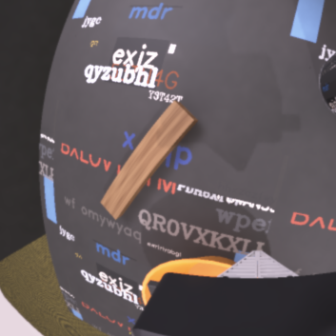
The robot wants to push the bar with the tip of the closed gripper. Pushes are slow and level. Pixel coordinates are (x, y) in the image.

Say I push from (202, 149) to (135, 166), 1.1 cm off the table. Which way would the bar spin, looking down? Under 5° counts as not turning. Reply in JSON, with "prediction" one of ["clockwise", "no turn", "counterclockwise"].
{"prediction": "counterclockwise"}
